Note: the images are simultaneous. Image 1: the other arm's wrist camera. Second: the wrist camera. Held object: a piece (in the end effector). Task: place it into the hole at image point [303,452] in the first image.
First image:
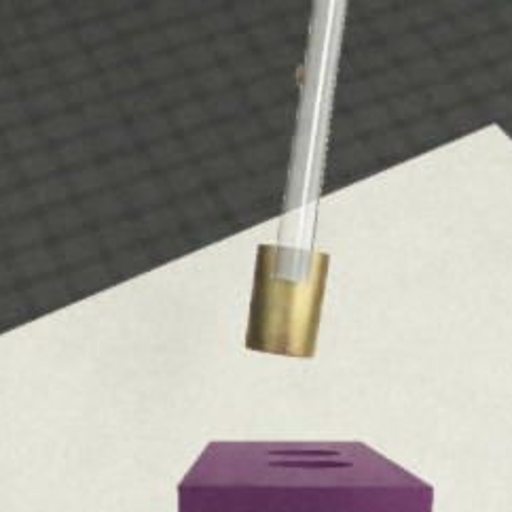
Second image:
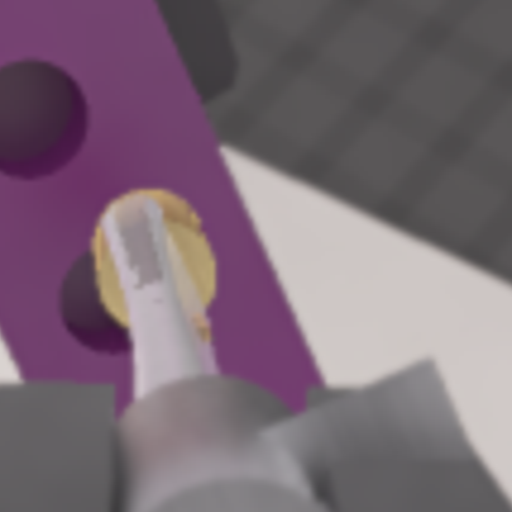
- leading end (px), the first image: x=279, y=353
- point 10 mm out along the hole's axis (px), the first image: x=304, y=359
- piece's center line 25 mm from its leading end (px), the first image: x=318, y=82
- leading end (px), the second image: x=148, y=242
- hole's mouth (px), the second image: x=116, y=298
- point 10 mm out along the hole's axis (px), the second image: x=144, y=335
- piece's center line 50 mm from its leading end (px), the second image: x=207, y=482
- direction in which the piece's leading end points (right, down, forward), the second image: [-0.04, -0.34, 0.94]
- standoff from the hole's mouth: 11 mm
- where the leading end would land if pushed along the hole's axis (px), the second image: x=118, y=209
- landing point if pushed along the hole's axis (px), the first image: x=278, y=456
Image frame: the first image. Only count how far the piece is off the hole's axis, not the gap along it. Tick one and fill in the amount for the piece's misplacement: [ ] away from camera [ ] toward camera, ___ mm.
Toward camera, 6 mm
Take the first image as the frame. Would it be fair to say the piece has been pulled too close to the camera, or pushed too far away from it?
pulled
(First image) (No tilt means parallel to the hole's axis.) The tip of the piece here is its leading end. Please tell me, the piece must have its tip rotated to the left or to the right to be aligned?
To the right.
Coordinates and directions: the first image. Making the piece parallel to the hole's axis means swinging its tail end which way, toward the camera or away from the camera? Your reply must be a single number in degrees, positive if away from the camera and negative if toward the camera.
4
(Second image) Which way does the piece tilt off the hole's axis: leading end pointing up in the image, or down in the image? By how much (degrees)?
0°
